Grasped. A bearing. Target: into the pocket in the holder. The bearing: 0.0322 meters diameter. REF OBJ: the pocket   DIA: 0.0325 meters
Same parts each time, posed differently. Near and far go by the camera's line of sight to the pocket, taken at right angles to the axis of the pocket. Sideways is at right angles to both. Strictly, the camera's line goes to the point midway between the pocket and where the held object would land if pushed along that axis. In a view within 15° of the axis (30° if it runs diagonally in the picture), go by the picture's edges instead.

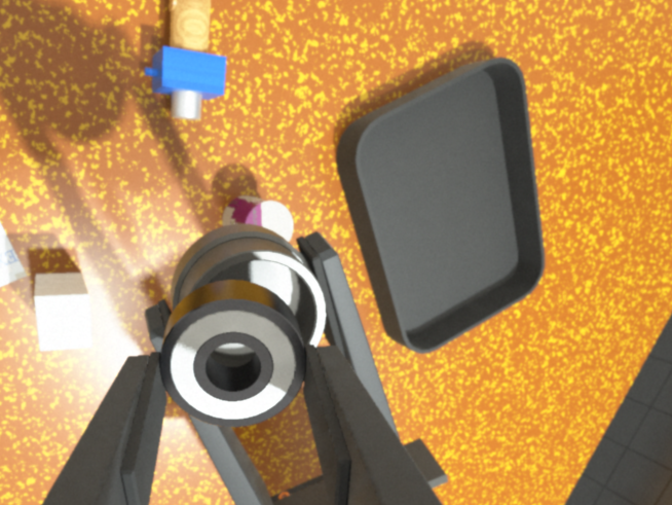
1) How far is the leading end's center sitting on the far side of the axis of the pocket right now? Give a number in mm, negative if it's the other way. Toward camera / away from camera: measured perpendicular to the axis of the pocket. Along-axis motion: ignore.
-3.2
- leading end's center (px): (232,344)
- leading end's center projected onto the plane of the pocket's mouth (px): (224,325)

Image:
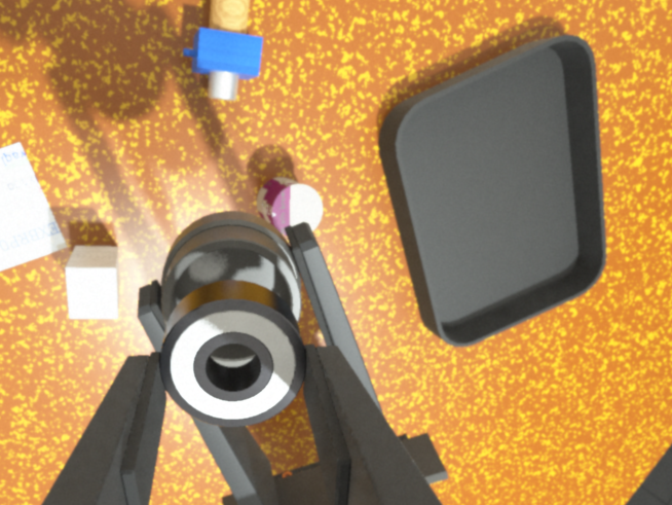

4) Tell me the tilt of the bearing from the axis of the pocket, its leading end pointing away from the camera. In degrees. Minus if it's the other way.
0

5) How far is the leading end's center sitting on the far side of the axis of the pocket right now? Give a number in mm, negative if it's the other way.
0.0
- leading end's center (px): (232,344)
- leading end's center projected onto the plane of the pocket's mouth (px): (231,307)

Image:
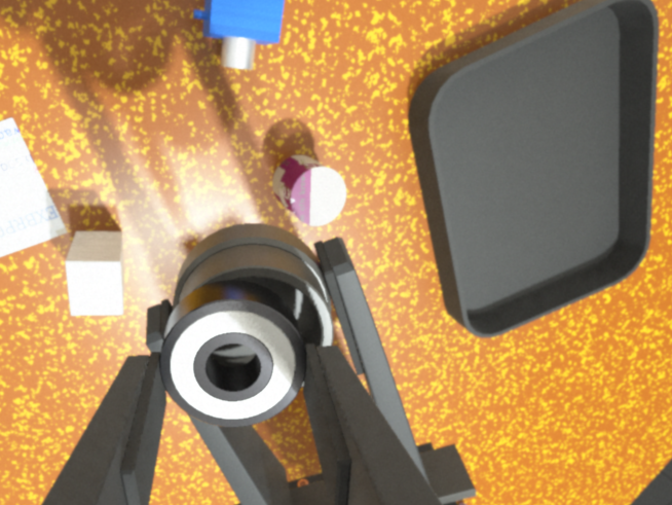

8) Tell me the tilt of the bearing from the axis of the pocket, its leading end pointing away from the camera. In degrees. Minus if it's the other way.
5
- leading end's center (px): (232,344)
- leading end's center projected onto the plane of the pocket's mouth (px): (232,341)

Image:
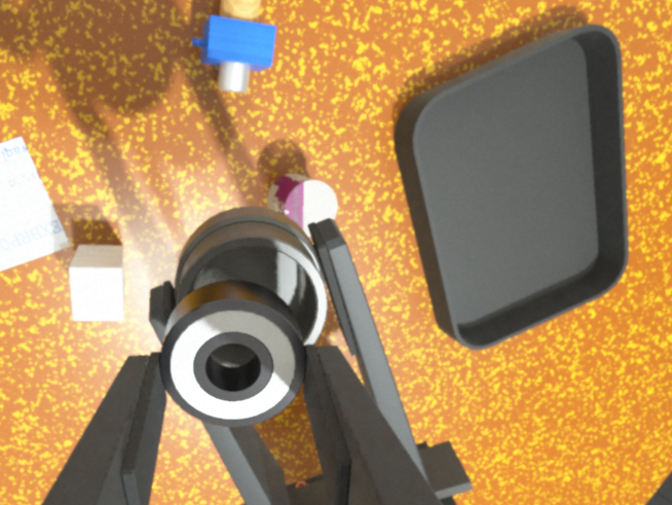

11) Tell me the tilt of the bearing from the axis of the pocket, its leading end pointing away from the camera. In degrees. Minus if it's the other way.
0

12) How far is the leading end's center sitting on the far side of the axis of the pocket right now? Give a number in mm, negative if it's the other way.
3.4
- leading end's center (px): (232,344)
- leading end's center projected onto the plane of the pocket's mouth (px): (232,324)

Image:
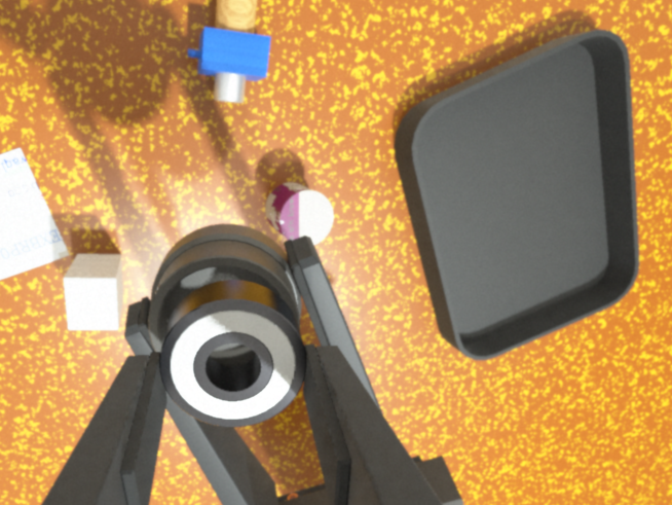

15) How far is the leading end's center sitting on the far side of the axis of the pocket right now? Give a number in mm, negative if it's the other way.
-0.4
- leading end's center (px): (232,344)
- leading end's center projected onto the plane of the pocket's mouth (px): (233,329)

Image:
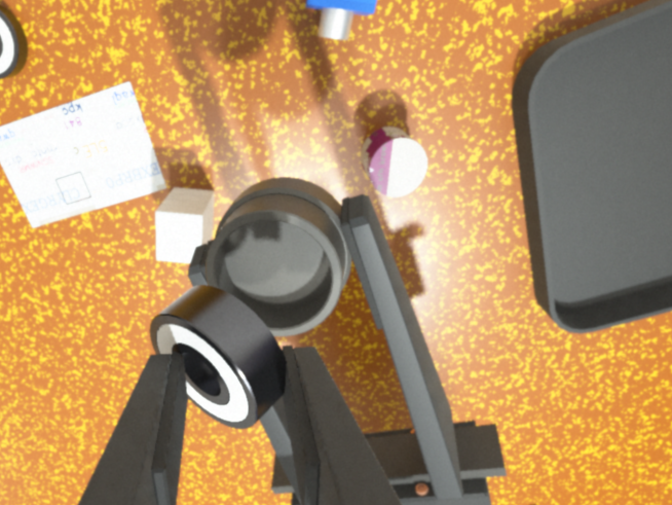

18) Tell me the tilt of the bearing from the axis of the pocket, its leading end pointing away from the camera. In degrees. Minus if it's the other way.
-22

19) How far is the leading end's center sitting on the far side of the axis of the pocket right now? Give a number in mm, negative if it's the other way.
2.1
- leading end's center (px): (233,344)
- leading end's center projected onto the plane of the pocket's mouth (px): (261,281)

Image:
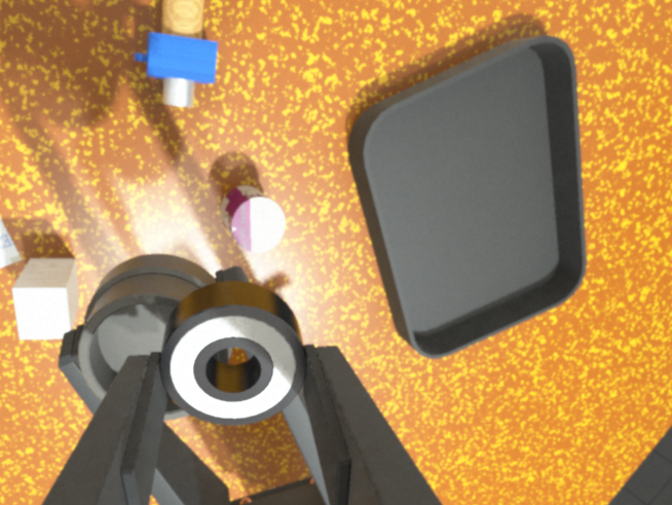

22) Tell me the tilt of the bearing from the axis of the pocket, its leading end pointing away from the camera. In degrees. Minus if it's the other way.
-3

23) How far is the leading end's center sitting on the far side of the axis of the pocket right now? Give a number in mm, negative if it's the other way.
-11.7
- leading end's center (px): (232,343)
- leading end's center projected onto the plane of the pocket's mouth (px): (232,330)

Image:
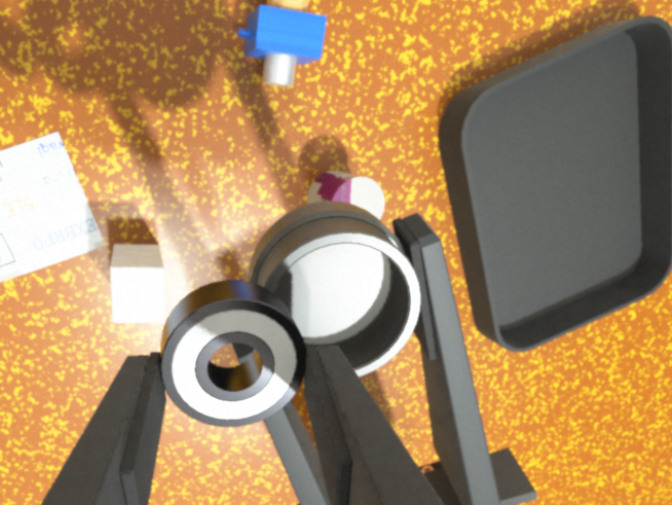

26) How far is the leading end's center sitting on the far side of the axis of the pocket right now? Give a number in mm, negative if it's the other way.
0.5
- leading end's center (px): (229,344)
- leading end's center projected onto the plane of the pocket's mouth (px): (229,340)
